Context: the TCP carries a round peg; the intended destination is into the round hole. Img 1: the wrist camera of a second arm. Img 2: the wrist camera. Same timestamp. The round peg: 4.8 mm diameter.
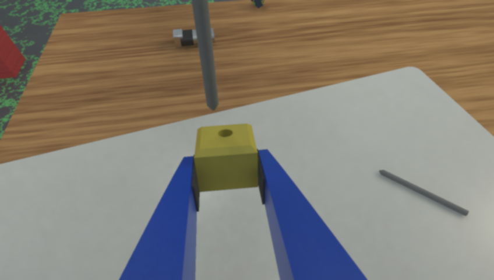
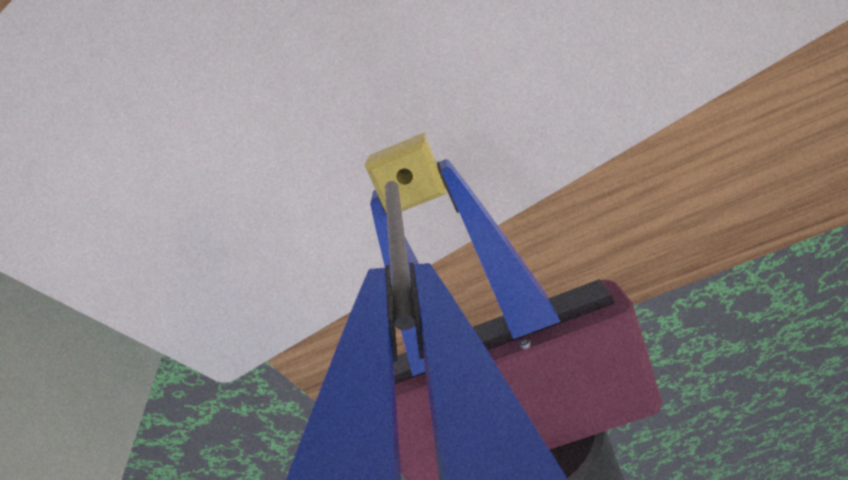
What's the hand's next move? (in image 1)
Swing the round peg's tail end 14° further from the camera, pivoting on its tip. Move the round peg 0.0039 m to the right and 0.0019 m nearer to the camera. Then push it straight in.
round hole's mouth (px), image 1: (225, 133)
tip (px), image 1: (213, 109)
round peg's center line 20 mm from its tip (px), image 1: (207, 65)
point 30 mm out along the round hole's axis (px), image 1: (219, 61)
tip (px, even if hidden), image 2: (391, 183)
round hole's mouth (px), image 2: (404, 176)
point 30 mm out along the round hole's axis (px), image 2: (401, 200)
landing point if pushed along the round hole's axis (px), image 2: (392, 176)
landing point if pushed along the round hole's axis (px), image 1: (215, 131)
